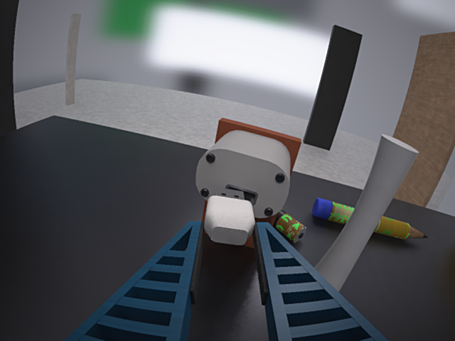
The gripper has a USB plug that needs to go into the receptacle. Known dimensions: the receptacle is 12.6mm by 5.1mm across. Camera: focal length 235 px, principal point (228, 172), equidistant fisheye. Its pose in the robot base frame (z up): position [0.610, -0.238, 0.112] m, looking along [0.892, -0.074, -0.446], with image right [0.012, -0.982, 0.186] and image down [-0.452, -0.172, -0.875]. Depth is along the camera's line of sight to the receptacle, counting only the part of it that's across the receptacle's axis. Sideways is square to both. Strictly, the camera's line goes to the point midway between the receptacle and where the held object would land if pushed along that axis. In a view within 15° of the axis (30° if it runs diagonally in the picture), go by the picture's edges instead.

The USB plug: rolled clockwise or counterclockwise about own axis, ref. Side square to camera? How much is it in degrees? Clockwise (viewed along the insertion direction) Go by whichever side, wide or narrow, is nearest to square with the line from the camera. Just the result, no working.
11° clockwise
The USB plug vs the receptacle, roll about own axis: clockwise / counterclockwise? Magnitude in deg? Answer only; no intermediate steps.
1° counterclockwise
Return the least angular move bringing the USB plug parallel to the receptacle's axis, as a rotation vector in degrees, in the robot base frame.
[-1, -4, -14]
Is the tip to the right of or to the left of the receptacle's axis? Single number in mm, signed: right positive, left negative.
-5
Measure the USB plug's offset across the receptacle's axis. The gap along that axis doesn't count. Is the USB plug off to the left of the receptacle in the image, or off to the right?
It's off to the left.
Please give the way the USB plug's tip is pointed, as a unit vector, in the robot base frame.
[1.00, 0.00, -0.08]
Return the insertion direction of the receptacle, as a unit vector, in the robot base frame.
[0.97, -0.24, 0.00]
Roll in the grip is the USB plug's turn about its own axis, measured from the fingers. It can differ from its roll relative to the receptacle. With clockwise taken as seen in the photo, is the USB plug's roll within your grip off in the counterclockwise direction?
No
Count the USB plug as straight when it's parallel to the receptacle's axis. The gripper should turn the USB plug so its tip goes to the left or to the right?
So the tip goes to the right.
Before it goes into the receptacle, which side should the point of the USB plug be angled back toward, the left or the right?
It should be angled back toward the right.
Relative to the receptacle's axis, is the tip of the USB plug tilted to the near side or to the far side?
far side
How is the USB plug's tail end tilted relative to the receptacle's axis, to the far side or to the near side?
near side
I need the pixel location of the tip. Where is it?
(229, 193)
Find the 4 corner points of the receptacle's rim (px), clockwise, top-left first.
(228, 186), (255, 194), (253, 203), (225, 195)
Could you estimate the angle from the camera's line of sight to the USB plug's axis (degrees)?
28
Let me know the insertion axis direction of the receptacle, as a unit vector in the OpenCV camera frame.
[0.25, -0.40, 0.88]
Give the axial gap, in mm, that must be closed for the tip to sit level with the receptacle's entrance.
2 mm
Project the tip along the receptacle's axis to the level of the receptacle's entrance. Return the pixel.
(229, 191)
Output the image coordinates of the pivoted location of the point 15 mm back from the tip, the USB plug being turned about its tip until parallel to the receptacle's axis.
(219, 212)
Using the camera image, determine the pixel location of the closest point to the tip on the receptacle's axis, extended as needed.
(239, 196)
